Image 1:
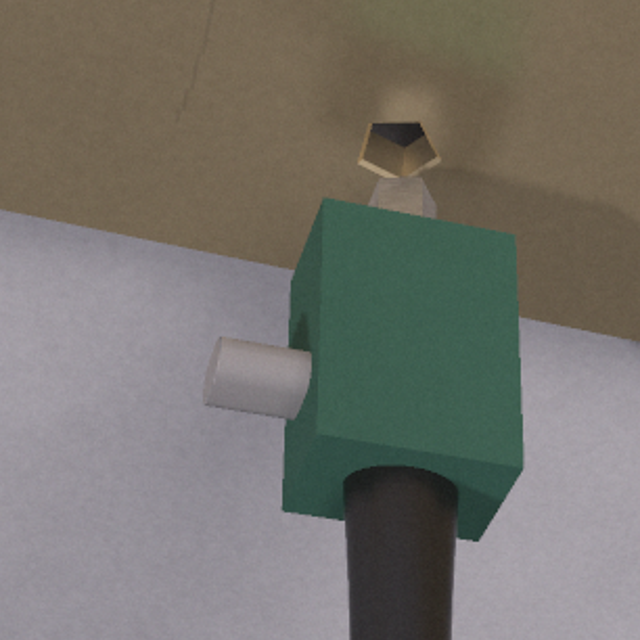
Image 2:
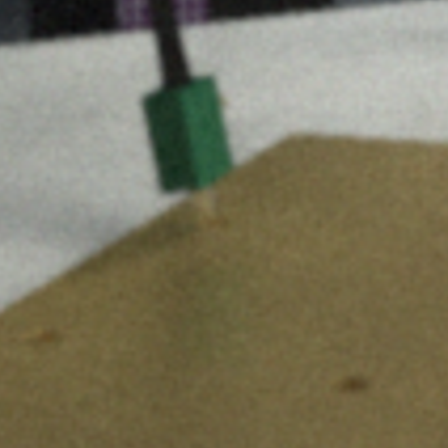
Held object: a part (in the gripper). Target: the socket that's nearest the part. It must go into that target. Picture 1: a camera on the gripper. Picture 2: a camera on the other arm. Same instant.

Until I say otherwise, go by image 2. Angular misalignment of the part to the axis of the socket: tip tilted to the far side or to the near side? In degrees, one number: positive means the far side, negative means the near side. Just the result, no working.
1
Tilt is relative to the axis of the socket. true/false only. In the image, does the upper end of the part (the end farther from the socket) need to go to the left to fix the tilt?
false
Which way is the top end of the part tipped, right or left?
It's tipped left.
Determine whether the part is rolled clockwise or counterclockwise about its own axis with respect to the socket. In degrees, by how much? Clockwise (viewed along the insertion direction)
3 deg clockwise
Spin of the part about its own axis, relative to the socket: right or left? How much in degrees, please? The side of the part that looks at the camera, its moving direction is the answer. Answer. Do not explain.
3 deg left
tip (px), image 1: x=401, y=196
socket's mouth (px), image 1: x=398, y=151
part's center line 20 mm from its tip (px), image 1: x=401, y=427
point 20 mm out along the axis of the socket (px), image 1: x=381, y=351
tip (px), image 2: x=203, y=208
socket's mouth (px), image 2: x=213, y=222
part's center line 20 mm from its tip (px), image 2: x=183, y=110
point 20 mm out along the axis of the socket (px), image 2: x=207, y=121
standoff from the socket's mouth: 2.7 mm
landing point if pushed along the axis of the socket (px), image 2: x=204, y=222
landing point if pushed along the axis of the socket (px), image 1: x=403, y=170
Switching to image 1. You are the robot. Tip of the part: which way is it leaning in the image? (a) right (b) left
b
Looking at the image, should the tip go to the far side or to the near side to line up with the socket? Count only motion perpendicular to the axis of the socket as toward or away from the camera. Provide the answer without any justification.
near side
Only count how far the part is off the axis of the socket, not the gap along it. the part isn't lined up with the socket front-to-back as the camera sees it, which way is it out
back, away from the camera
